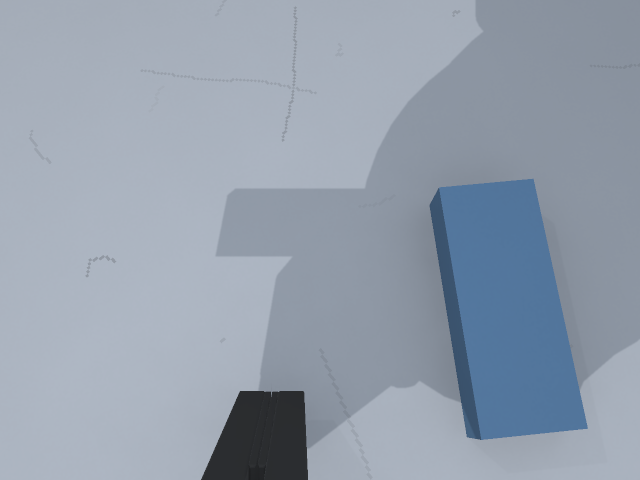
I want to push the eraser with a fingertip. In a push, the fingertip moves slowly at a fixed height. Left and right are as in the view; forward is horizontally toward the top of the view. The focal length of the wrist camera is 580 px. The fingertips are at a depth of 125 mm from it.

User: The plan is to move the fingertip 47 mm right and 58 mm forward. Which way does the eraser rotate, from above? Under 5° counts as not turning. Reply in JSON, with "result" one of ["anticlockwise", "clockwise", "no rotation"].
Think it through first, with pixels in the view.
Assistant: The push goes from (272, 426) to (468, 175).
In the view, it goes mostly up.
The center of mass is at (500, 305).
The push's line passes left of the center of mass.
Pushing up, left of the center of mass, turns it clockwise.
Answer: {"result": "clockwise"}

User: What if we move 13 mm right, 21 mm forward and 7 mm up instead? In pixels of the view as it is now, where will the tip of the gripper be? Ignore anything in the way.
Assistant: (334, 325)

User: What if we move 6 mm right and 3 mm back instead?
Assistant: (300, 442)
